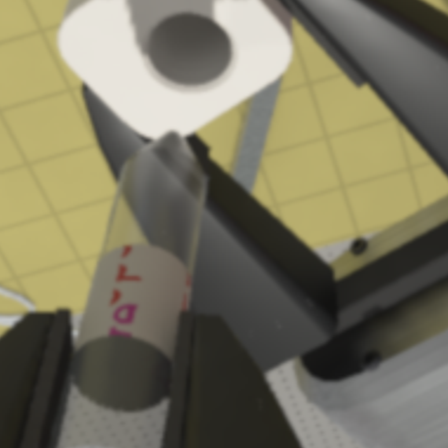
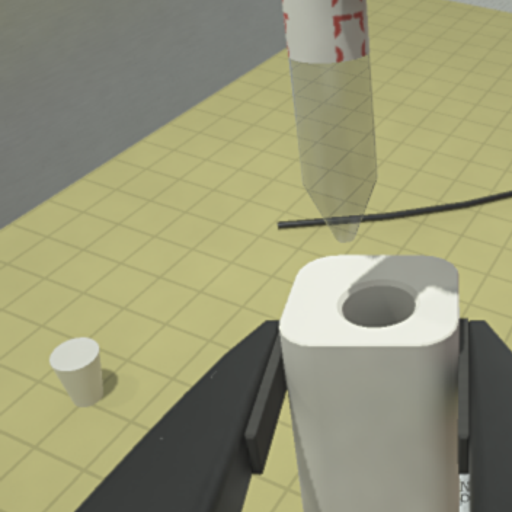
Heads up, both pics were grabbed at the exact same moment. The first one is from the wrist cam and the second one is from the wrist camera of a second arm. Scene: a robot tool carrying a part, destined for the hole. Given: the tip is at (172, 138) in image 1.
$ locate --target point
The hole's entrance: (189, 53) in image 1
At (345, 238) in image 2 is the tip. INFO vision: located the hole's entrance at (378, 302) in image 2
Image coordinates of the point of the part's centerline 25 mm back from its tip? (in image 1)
(154, 226)
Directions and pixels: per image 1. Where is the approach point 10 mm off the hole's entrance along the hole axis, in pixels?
(185, 82)
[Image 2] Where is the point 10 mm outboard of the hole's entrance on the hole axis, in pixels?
(376, 263)
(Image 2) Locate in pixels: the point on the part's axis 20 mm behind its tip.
(337, 147)
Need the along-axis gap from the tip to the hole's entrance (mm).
18.5
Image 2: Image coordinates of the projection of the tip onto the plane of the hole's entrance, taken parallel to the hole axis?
(351, 313)
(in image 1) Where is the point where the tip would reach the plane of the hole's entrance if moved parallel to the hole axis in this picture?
(180, 81)
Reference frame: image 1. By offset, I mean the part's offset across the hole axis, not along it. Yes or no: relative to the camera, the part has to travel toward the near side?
Yes
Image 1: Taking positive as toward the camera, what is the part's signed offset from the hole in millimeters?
-6.7 mm
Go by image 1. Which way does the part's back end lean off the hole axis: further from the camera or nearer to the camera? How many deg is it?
1° nearer
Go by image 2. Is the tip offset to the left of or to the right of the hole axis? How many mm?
6.0 mm left
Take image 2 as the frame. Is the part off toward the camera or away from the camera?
toward the camera
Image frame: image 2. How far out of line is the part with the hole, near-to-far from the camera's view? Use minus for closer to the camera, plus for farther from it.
-3.0 mm
